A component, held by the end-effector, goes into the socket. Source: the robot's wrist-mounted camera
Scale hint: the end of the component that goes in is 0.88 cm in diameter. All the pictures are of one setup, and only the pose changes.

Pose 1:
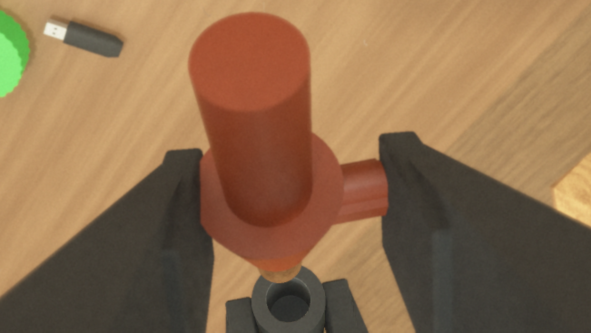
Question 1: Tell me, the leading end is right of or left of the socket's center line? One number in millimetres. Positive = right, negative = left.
-0.7
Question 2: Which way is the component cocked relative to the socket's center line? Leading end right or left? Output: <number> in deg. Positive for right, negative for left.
0
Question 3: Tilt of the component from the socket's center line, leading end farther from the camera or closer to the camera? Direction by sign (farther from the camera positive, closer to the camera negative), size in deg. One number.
0
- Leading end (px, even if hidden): (279, 260)
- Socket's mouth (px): (288, 299)
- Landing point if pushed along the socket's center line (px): (283, 289)
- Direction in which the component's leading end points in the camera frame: [0.08, 0.56, 0.83]

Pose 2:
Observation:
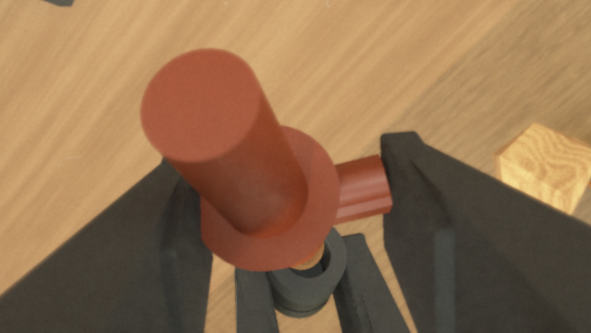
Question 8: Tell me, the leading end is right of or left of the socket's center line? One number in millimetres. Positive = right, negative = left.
-1.5
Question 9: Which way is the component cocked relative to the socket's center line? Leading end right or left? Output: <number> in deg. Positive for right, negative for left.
13
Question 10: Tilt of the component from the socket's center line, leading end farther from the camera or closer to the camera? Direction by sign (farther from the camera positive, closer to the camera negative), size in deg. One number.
9
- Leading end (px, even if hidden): (301, 246)
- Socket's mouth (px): (307, 253)
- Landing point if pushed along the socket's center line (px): (299, 253)
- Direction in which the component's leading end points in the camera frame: [0.23, 0.45, 0.86]

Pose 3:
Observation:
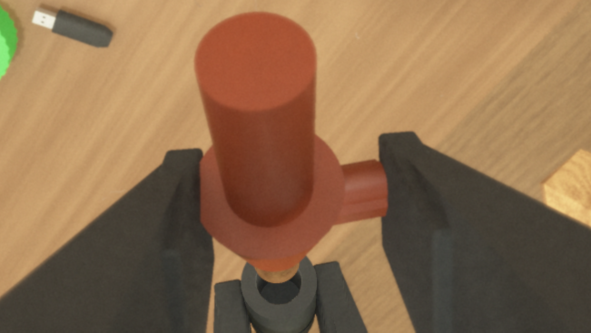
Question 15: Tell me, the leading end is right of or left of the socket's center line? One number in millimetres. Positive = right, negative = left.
0.0
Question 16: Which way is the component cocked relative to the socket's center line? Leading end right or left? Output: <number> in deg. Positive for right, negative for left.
0
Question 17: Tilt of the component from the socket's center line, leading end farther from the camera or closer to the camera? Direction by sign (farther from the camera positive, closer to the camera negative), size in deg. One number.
0
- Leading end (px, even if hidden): (276, 260)
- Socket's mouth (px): (278, 280)
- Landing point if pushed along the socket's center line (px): (278, 280)
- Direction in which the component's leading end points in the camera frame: [0.06, 0.56, 0.83]

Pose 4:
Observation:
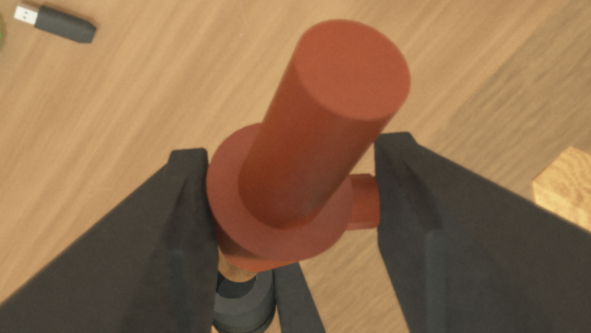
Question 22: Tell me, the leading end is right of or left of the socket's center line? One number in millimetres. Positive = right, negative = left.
1.7
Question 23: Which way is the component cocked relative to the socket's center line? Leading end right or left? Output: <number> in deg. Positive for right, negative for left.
-15
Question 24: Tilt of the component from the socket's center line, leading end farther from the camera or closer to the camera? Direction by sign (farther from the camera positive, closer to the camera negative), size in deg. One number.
5
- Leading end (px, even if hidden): (237, 259)
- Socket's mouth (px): (232, 274)
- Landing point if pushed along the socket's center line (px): (241, 273)
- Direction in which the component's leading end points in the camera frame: [-0.22, 0.54, 0.81]

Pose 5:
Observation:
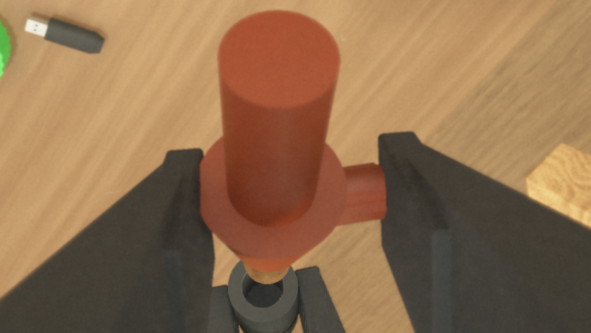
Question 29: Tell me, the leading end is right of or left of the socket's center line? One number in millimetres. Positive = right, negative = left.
1.6
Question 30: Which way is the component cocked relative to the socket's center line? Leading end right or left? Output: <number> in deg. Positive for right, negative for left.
-4
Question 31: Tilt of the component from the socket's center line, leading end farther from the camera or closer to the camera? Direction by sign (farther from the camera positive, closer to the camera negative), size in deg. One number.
0
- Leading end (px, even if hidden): (266, 261)
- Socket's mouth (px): (262, 285)
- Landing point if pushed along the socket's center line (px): (271, 296)
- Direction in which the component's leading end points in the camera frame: [-0.01, 0.57, 0.82]

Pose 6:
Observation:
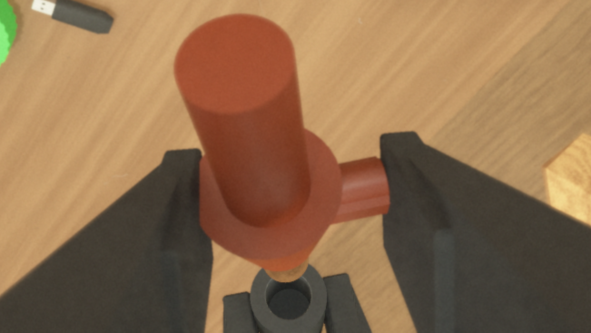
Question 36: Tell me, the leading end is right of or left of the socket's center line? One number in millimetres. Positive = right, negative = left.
-0.2
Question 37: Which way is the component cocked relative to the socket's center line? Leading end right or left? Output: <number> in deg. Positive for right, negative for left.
4
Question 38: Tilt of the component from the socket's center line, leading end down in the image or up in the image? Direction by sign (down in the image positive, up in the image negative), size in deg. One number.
2
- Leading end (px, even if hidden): (285, 259)
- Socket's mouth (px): (288, 295)
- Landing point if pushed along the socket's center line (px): (286, 278)
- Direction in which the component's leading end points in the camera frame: [0.13, 0.55, 0.82]

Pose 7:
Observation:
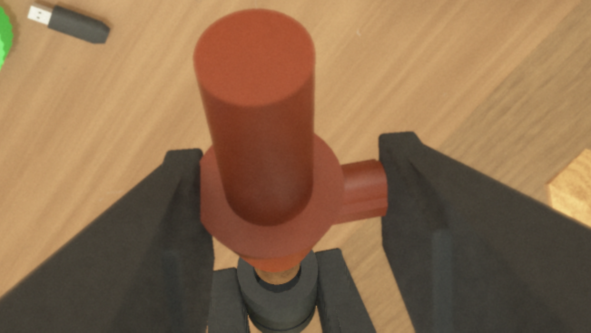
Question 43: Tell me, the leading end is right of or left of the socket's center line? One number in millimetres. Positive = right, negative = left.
0.1
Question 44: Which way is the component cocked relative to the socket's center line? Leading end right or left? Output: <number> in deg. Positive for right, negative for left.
0
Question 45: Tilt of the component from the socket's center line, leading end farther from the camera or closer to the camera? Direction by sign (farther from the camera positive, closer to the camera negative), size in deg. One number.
0
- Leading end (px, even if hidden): (276, 262)
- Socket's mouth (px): (277, 267)
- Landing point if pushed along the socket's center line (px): (277, 267)
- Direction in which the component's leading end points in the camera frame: [0.07, 0.57, 0.82]

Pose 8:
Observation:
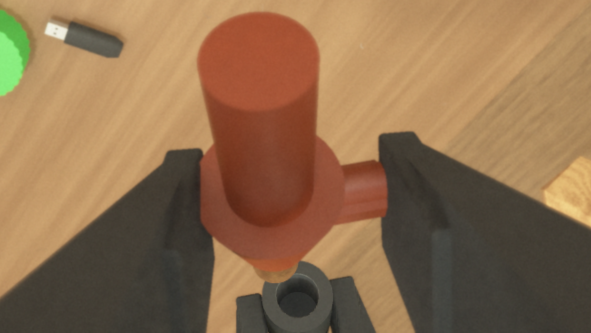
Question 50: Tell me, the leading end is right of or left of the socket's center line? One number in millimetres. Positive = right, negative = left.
-4.0
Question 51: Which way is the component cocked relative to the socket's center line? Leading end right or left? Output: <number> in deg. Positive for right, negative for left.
-1
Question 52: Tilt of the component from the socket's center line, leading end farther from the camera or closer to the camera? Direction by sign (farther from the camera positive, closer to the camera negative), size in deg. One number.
0
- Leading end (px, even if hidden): (275, 260)
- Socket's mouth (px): (297, 295)
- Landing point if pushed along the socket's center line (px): (279, 296)
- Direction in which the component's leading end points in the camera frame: [0.05, 0.56, 0.83]
